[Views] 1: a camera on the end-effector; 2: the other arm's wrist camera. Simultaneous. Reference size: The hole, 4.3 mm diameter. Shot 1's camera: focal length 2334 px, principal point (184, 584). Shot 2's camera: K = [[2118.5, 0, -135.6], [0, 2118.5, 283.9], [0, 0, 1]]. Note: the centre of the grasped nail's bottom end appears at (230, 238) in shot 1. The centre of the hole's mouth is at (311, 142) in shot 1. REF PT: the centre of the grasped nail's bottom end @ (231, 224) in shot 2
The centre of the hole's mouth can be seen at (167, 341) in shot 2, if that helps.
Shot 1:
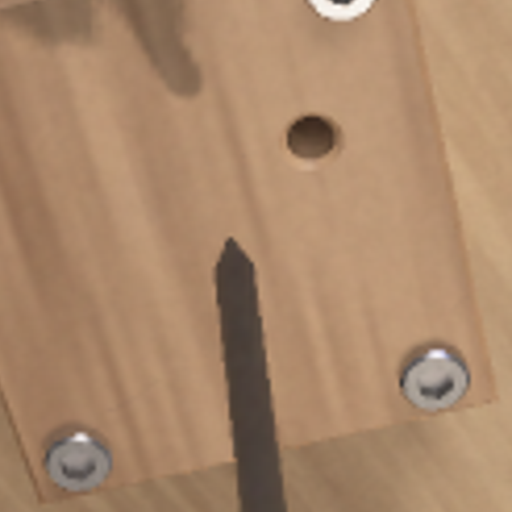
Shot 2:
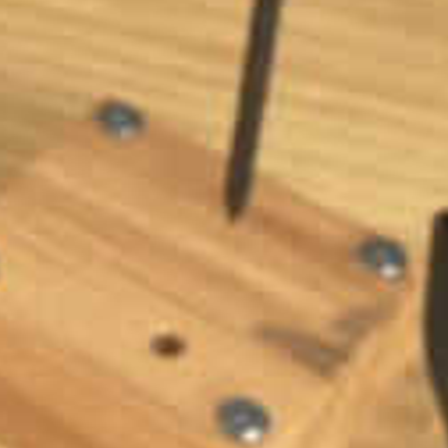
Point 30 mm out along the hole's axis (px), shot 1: (338, 328)
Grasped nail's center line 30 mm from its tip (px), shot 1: (257, 459)
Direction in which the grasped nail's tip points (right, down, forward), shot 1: [-0.05, -0.64, 0.76]
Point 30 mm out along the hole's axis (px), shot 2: (198, 171)
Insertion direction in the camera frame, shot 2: [-0.02, 0.68, 0.74]
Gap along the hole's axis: 16.5 mm
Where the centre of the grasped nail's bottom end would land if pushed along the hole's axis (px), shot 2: (213, 314)
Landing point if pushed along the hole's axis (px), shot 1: (222, 141)
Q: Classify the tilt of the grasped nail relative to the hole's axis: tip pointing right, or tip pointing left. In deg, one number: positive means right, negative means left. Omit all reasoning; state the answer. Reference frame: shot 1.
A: -1.1
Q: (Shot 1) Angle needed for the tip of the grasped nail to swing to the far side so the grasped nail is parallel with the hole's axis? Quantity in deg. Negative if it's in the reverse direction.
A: 1.4
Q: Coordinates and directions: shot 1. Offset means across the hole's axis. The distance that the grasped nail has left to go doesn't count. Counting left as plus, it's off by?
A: 7.7 mm
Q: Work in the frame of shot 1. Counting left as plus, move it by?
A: -7.7 mm
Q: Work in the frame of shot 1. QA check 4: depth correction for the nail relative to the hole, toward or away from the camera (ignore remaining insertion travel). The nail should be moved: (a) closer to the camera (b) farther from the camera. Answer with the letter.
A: b
